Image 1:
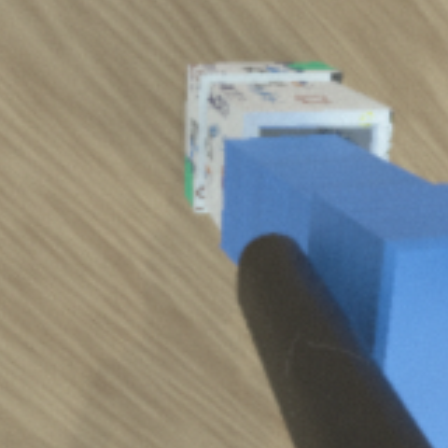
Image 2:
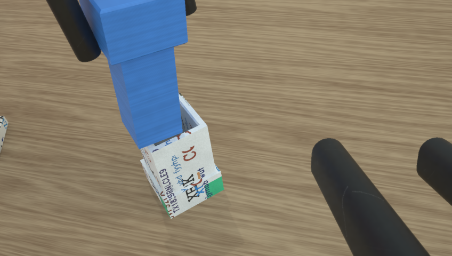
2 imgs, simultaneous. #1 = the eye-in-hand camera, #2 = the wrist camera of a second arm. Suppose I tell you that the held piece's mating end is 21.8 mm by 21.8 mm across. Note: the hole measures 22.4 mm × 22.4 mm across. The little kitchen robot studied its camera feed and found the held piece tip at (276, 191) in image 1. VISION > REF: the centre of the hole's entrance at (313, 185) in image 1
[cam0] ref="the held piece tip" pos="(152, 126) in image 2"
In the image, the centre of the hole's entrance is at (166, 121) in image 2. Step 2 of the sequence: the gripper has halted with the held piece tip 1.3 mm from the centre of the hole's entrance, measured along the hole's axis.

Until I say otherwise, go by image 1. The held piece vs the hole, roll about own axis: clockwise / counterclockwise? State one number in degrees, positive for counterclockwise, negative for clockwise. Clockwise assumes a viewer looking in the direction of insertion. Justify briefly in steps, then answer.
Across its tip, its midline runs from (273, 244) to (279, 136)
Matched to the hole, that would run from (273, 244) to (279, 136)
So it's rolled about 0°
So: 0
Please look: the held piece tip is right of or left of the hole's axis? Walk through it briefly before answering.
Tip at (276, 191), hole at (313, 185)
Gap along the axis ≈ 1.3 mm
Pushed straight in, it lands at (274, 189)
Its miss has a component of 38.9 px left
Scale that way ≈ 5.01 px/mm
Offset = 38.9 / 5.01 = 7.8 mm
So: Left
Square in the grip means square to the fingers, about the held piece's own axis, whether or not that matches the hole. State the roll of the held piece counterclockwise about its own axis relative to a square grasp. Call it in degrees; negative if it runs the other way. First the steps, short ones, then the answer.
Across its tip, its midline runs from (273, 244) to (279, 136)
Square in the fingers, that would run from (273, 244) to (279, 136)
So it's rolled about 0°
So: 0
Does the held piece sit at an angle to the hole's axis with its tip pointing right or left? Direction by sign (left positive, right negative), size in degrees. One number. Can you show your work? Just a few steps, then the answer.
Tip at (276, 191)
50 mm back along its center line: (409, 291)
If it were straight, that would be at (373, 293)
The difference has a component of 37.4 px right
At about 7.0 px/mm, that's 37.4 / 7.0 = 5.3 mm
Its rear end leans asin(5.3 / 50) = 6° that way, so its tip points left
So: 6
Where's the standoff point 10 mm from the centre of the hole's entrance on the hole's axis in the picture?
(330, 200)
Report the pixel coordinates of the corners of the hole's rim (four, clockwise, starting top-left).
(260, 130), (374, 127), (364, 237), (254, 240)
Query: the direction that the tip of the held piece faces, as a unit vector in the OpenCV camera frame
[-0.18, -0.30, 0.94]
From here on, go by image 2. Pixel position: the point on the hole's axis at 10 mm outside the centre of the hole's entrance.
(162, 105)
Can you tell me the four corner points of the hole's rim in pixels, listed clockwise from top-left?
(136, 117), (177, 99), (197, 124), (154, 145)
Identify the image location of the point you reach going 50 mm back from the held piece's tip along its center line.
(135, 33)
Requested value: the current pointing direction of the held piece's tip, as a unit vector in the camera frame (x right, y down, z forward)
[0.01, 0.73, 0.68]
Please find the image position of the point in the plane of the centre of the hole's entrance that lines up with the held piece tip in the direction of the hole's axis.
(152, 128)
